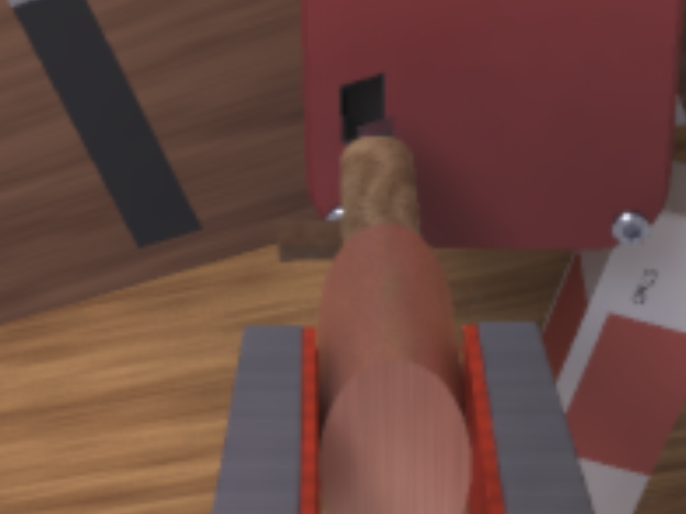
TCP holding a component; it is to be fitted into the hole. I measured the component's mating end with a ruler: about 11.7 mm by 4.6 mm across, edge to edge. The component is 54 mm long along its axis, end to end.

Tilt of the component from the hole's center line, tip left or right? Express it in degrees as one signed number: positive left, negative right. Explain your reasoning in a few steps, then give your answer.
Tip at [375, 152]
50 mm back along its center line: [392, 435]
If it were straight, that would be at [361, 438]
The difference has a component of 30.7 px right
At about 9.98 px/mm, that's 30.7 / 9.98 = 3.1 mm
Its back end leans asin(3.1 / 50) = 4° that way, so its tip points left
Final answer: 4
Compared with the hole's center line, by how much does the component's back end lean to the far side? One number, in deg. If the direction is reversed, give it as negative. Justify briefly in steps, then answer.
Tip at [375, 152]
50 mm back along its center line: [392, 435]
If it were straight, that would be at [361, 438]
The difference has a component of 5.0 px to the near side
At about 7.76 px/mm, that's 5.0 / 7.76 = 0.6 mm
Its back end leans asin(0.6 / 50) = 1° that way, so its tip points to the far side
Final answer: -1
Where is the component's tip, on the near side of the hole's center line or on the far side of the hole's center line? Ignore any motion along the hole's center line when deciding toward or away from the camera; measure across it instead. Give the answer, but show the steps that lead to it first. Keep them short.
Tip at [375, 152], hole at [362, 115]
Gap along the axis ≈ 11.6 mm
Pushed straight in, it lands at [377, 104]
Its miss has a component of 12.1 px to the near side
Scale that way ≈ 6.13 px/mm
Offset = 12.1 / 6.13 = 2.0 mm
Final answer: near side
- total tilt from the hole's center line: 4°
